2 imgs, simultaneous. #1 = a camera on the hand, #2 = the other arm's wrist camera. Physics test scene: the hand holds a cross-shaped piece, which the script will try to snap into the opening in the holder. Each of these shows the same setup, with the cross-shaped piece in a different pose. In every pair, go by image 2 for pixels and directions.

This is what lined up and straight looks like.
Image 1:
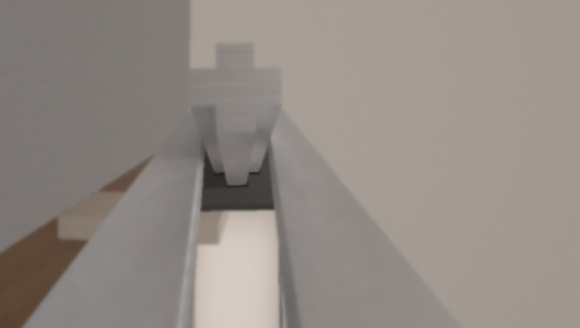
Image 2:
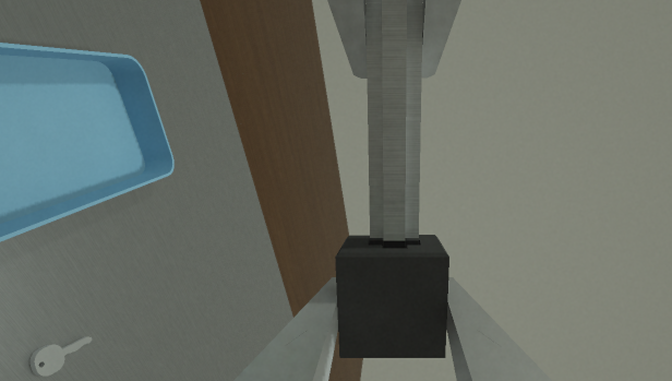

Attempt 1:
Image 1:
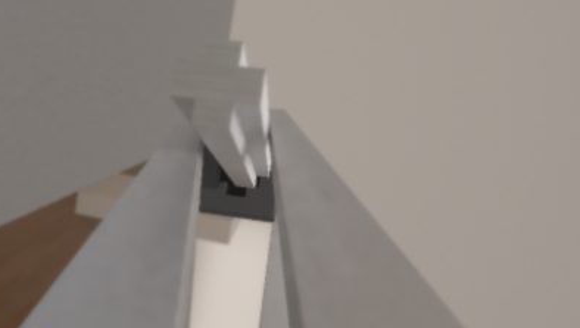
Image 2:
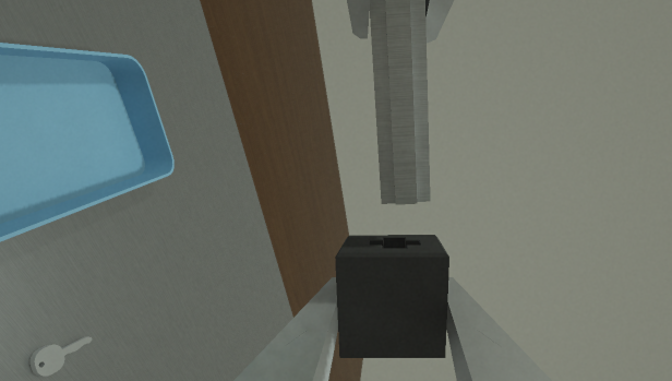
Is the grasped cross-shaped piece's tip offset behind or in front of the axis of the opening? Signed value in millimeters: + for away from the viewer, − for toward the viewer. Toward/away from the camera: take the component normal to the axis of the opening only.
+1.8
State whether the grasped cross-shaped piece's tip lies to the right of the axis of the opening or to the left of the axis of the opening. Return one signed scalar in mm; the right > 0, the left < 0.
+3.1
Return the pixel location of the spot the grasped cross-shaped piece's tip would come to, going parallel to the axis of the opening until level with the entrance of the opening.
(405, 240)
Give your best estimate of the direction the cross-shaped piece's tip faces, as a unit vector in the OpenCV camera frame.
[0.06, 0.96, 0.26]

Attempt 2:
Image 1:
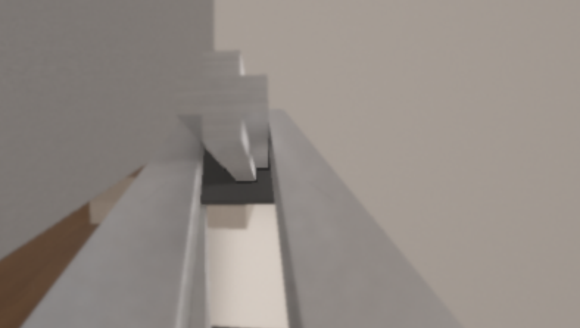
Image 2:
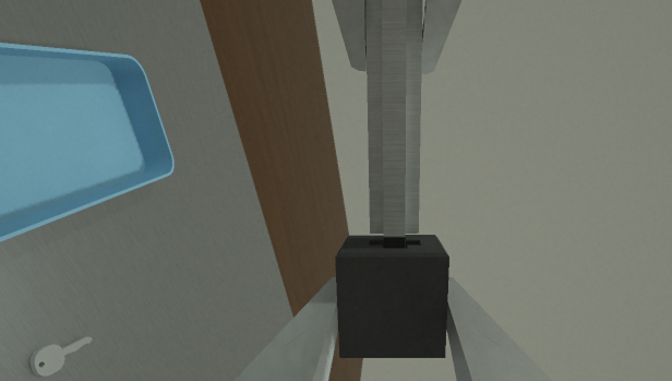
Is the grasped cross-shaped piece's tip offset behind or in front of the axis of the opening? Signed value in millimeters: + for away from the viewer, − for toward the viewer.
0.0
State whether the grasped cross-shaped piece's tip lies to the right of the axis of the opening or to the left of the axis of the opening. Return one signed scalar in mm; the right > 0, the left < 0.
0.0
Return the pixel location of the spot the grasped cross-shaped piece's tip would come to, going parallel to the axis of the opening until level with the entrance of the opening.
(394, 242)
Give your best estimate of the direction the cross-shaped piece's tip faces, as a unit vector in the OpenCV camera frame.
[0.01, 0.96, 0.26]
